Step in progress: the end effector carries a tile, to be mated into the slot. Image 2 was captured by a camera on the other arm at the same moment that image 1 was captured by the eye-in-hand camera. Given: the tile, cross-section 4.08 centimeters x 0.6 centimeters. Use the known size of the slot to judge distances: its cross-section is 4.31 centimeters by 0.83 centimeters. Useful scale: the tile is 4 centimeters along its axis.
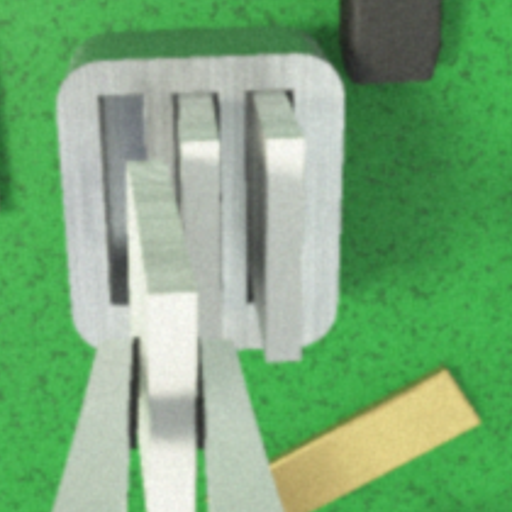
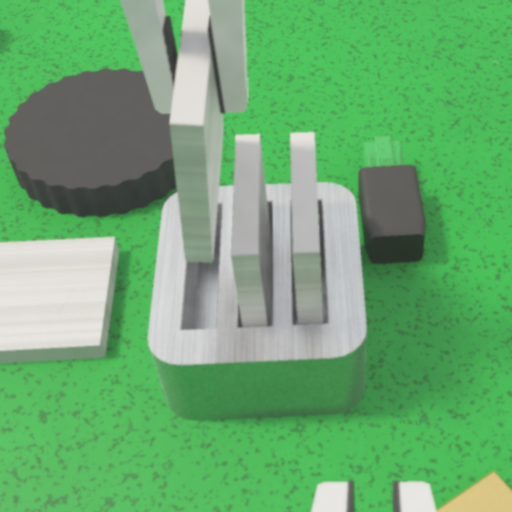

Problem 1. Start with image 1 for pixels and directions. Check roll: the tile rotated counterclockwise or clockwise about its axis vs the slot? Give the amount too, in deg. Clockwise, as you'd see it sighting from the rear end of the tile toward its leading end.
clockwise, 1°

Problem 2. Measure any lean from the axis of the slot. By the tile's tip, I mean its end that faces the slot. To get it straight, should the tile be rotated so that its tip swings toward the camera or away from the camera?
Away from the camera

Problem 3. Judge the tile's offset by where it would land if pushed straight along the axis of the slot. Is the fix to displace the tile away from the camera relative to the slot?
No
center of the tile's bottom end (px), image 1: (147, 272)
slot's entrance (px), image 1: (126, 205)
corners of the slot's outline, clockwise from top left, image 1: (97, 97), (143, 95), (152, 305), (110, 306)
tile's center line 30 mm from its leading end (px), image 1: (165, 383)
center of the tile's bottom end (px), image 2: (205, 192)
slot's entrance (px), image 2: (202, 262)
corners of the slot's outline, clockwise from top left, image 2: (191, 204), (222, 203), (215, 327), (180, 329)
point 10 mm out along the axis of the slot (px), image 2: (196, 235)
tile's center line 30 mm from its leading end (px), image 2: (198, 90)
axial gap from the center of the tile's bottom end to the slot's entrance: 25.3 mm
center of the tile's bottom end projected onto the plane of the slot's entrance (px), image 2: (219, 266)
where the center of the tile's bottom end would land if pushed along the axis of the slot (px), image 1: (149, 212)

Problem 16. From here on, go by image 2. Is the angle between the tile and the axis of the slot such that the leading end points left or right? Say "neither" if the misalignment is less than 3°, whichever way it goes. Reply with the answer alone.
left

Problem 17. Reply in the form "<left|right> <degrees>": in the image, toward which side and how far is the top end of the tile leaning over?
right 4
